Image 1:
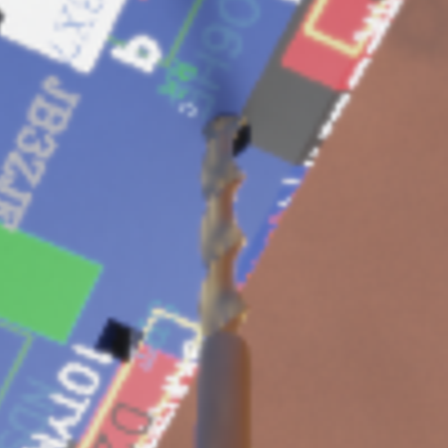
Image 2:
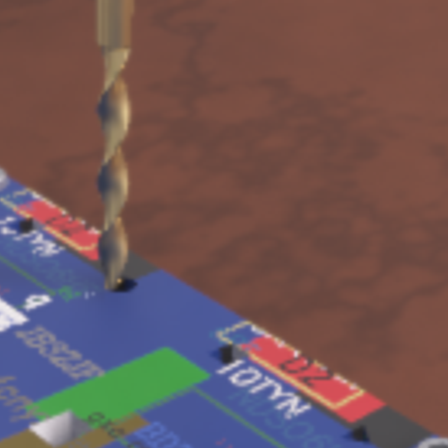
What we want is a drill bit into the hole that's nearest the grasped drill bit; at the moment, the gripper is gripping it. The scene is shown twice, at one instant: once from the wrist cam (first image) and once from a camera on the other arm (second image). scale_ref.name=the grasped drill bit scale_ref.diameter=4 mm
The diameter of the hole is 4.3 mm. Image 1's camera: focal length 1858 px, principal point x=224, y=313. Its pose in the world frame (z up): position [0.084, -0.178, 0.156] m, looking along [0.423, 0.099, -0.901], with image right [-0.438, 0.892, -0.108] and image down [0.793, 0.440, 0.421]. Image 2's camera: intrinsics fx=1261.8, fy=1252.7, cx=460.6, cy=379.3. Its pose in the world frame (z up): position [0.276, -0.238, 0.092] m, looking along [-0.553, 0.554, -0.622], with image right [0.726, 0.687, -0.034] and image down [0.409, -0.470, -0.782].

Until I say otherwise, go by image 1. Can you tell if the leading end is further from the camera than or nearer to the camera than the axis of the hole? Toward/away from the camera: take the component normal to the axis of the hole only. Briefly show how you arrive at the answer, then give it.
Image 1: leading end at x=222, y=125, hole at x=228, y=135
Image 2: leading end at x=111, y=283, hole at x=120, y=285
Let g be the gap along the axis, d the offset away from image 1's camera, and s the offset to the right in image 1
s ≈ -0.5 mm
In image 1 it looks -0.9 mm out along the axis: 0.38 g + 0.92 d = -0.9
In image 2 it looks 0.3 mm out along the axis: 0.88 g - 0.26 d + 0.41 s = 0.3
Solving: g = 0.3 mm, d = -1.1 mm
Answer: nearer
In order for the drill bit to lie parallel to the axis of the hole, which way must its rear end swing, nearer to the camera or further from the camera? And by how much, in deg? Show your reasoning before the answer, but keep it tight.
Leading end at x=222, y=125
30 mm back along its center line: x=223, y=318
If it were straight, that would be at x=222, y=276
The difference has a component of 43.2 px further from the camera
At about 11.57 px/mm, that's 43.2 / 11.57 = 3.7 mm
Its rear end leans asin(3.7 / 30) = 7° that way, so its leading end points nearer to the camera
Answer: nearer, 7°
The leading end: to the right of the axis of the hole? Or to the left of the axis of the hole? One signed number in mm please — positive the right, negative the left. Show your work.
Leading end at x=222, y=125, hole at x=228, y=135
Gap along the axis ≈ 0.3 mm
Pushed straight in, it lands at x=222, y=124
Its miss has a component of 5.1 px to the left
Scale that way ≈ 11.04 px/mm
Offset = 5.1 / 11.04 = 0.5 mm
Answer: -0.5
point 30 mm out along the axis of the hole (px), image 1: x=228, y=287
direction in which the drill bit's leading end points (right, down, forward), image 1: [0.00, -0.58, 0.82]
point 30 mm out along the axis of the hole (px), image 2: x=96, y=73
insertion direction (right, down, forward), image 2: [-0.05, 0.83, 0.55]
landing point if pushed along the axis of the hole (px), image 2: x=111, y=285
